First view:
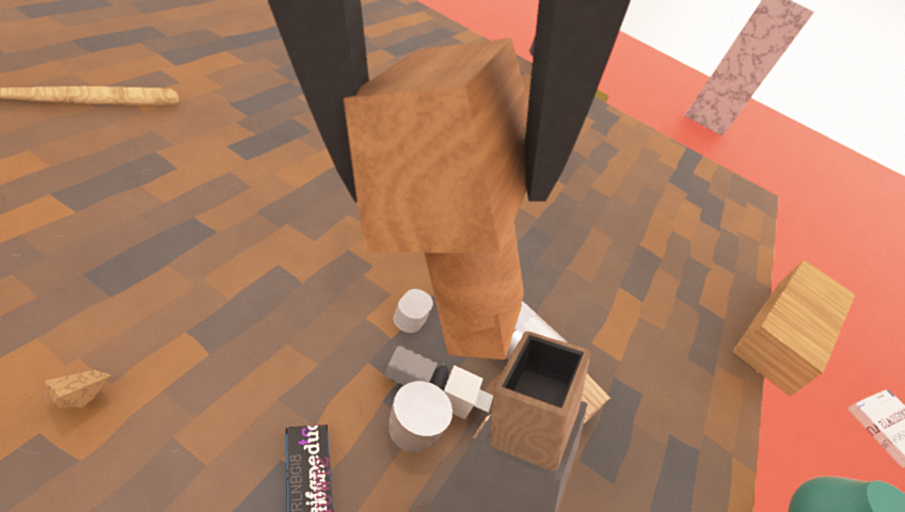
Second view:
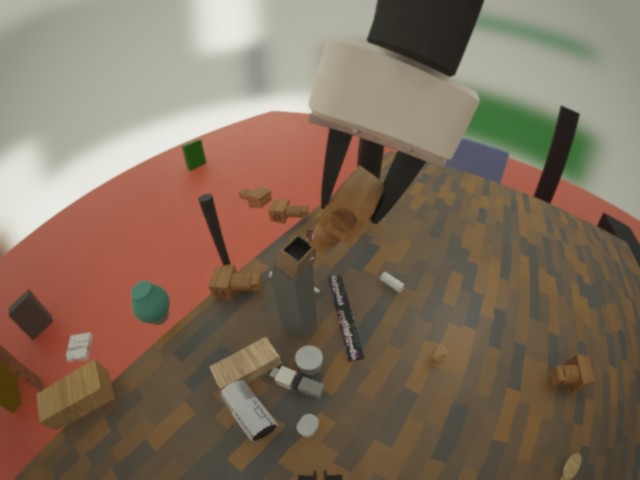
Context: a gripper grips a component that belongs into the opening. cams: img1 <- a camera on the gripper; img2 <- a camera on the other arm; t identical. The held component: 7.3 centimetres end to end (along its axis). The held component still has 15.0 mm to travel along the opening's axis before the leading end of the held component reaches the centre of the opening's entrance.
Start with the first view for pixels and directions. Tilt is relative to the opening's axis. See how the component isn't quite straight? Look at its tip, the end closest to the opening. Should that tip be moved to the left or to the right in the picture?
Left
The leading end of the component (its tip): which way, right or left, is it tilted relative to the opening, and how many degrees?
Right, 11°
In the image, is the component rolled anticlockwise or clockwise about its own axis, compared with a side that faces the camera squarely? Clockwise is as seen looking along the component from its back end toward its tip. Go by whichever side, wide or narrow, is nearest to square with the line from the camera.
Clockwise
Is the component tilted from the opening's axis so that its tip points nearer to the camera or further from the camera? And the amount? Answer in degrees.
Nearer, 2°
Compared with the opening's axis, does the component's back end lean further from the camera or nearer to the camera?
Further
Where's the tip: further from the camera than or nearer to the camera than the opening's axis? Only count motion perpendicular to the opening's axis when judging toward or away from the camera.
Nearer
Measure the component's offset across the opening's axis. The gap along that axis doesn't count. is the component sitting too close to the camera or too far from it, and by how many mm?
too close to the camera, 3 mm
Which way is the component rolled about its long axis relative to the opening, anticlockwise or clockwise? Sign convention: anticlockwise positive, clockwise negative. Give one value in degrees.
+9
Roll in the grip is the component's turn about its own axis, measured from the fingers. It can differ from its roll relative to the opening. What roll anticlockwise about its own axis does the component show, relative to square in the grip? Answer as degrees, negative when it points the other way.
-18
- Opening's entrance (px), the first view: (544, 368)
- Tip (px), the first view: (487, 331)
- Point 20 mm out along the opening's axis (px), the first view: (551, 317)
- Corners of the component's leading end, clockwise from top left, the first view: (471, 307), (520, 309), (505, 359), (450, 355)
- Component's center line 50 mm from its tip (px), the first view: (455, 165)
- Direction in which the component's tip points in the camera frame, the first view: [0.18, 0.84, 0.51]
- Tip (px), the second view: (321, 242)
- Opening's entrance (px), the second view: (298, 247)
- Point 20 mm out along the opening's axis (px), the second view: (302, 233)
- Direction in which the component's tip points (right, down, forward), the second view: [-0.41, 0.52, 0.75]
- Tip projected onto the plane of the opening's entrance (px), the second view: (317, 252)
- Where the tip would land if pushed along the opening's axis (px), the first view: (485, 369)
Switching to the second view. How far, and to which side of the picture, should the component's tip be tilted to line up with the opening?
11° to the right
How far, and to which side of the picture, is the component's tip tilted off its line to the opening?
11° to the left
